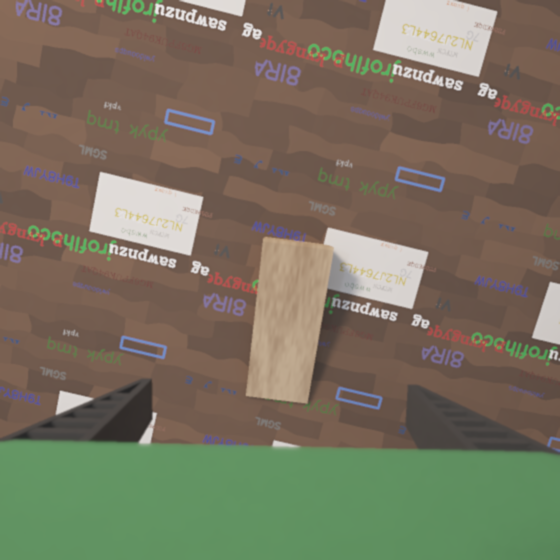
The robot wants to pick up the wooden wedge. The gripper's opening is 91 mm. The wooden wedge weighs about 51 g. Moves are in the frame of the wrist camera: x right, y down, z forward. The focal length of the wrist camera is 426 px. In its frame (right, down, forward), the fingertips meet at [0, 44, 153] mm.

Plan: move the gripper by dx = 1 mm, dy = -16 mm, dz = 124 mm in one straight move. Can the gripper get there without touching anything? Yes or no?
Yes

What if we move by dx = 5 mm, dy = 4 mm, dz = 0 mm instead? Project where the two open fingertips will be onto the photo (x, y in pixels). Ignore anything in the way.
[166, 411] and [420, 417]

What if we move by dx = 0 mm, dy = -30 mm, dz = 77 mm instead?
[195, 303] and [363, 307]

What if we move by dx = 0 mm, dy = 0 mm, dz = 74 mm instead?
[194, 360] and [365, 364]

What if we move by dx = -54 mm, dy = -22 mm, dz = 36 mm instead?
[54, 327] and [259, 332]

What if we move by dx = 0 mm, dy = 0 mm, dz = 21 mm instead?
[168, 384] and [391, 389]

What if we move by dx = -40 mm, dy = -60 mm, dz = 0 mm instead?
[40, 232] and [294, 238]
